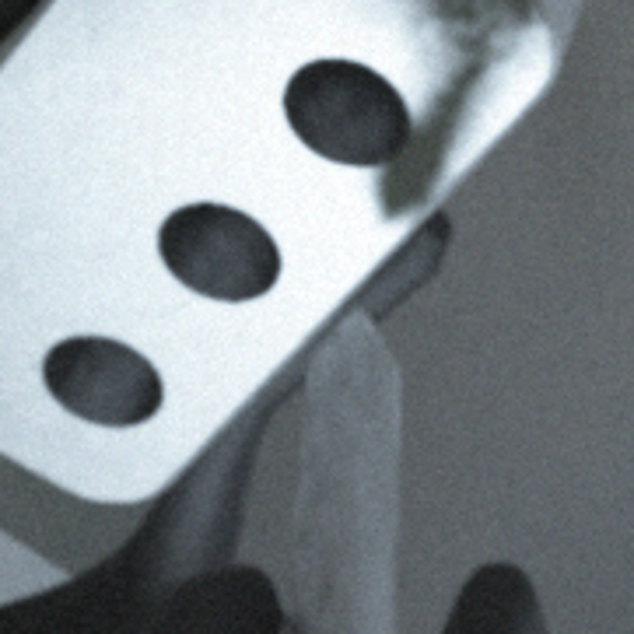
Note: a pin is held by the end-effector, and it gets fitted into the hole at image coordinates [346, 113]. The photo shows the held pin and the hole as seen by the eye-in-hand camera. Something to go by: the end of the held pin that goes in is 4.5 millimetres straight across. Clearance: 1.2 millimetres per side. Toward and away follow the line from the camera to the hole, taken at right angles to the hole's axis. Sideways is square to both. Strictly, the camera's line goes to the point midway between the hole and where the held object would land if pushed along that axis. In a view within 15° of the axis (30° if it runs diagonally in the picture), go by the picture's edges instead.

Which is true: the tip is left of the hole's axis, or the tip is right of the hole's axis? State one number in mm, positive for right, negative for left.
5

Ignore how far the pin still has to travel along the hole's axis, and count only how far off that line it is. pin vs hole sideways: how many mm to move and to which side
5 mm, left

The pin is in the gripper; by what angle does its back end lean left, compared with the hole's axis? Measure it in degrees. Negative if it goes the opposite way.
-9

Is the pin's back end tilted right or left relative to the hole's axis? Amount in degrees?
9 degrees right
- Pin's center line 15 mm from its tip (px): (350, 461)
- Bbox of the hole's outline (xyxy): [280, 55, 411, 168]
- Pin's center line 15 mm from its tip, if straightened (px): (289, 469)

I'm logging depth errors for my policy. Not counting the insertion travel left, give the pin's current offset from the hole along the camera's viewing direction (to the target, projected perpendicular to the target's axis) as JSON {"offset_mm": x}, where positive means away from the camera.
{"offset_mm": 8}
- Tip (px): (358, 313)

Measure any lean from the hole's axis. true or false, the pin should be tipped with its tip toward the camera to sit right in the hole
true
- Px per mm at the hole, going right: 19.7
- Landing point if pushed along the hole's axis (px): (381, 259)
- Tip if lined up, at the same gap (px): (319, 163)
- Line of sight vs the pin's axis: 30 degrees
